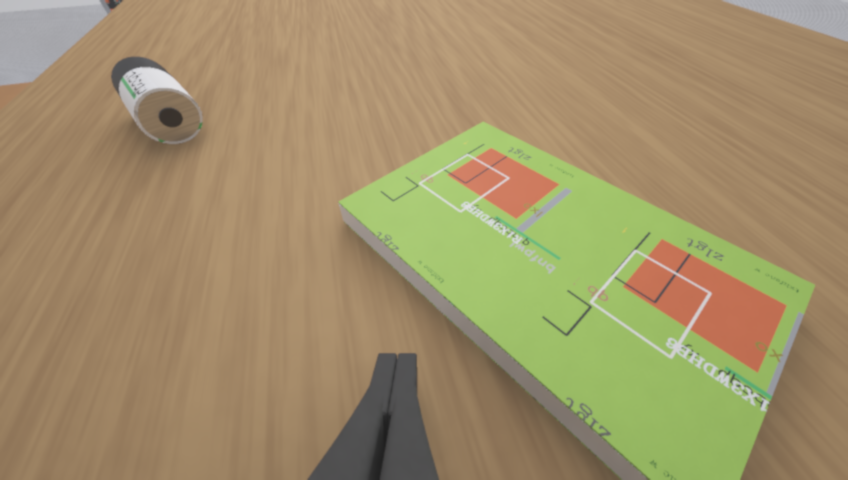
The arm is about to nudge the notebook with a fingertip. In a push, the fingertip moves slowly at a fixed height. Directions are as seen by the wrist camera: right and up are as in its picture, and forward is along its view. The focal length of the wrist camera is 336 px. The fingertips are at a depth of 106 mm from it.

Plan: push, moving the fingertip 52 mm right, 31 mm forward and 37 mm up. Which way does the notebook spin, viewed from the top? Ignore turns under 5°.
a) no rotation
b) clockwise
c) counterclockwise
a
